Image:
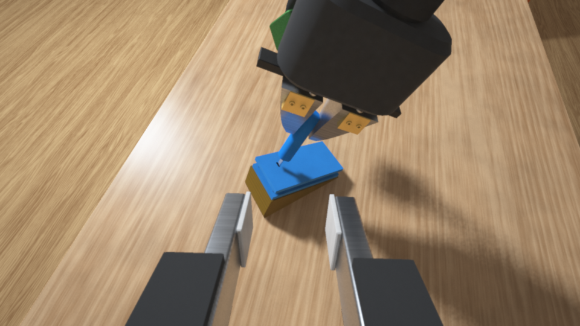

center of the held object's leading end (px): x=279, y=163
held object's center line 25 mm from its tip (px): x=291, y=145
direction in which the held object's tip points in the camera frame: [-0.47, 0.66, 0.59]
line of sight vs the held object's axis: 52 degrees
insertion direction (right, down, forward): [-0.33, 0.62, 0.71]
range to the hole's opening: 24.8 cm
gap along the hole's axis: 3.2 mm
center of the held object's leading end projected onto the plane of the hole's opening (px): x=278, y=165
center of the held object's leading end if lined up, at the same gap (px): x=279, y=162
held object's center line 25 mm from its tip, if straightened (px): x=287, y=146
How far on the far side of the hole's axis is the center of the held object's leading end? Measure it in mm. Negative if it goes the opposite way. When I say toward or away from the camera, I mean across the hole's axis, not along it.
-1.5
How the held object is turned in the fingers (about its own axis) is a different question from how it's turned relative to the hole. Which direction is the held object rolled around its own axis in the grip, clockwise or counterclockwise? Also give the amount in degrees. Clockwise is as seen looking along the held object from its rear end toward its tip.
Unclear from this view: somewhere between 9 degrees clockwise and 50 degrees counterclockwise. I'd look again from closer, or from another side.
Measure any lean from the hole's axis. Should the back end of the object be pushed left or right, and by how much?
Left, 7°
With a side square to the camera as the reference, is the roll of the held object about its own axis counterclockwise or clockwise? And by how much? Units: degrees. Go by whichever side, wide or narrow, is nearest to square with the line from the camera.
Hard to tell from this view: somewhere between 6 degrees clockwise and 53 degrees counterclockwise. I'd look again from closer, or from another side.
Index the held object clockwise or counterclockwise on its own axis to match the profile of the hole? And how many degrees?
Can't tell exactly from this view: probably between 16 degrees clockwise and 43 degrees counterclockwise. A closer look or another angle would help.
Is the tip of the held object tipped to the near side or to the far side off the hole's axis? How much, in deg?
near side, 9 degrees
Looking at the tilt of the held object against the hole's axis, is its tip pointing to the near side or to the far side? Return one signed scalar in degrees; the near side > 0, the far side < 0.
9
